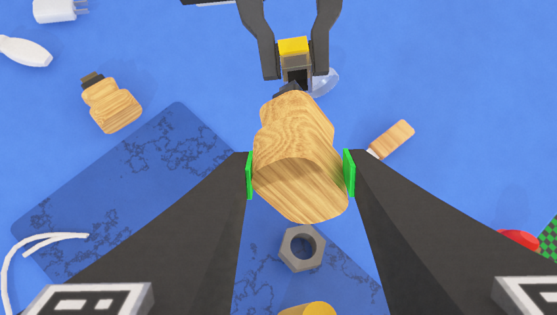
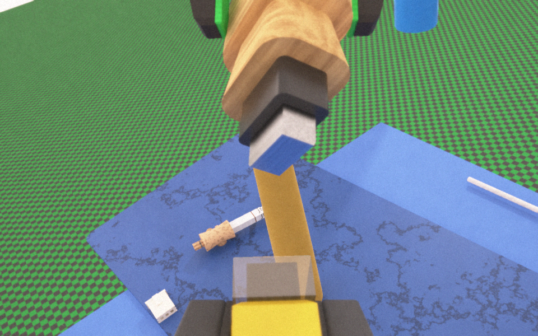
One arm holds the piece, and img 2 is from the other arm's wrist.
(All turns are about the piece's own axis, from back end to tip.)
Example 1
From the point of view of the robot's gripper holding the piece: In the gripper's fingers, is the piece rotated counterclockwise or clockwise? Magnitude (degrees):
Counterclockwise, 32°
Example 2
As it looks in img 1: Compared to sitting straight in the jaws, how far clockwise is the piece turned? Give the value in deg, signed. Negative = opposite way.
-32
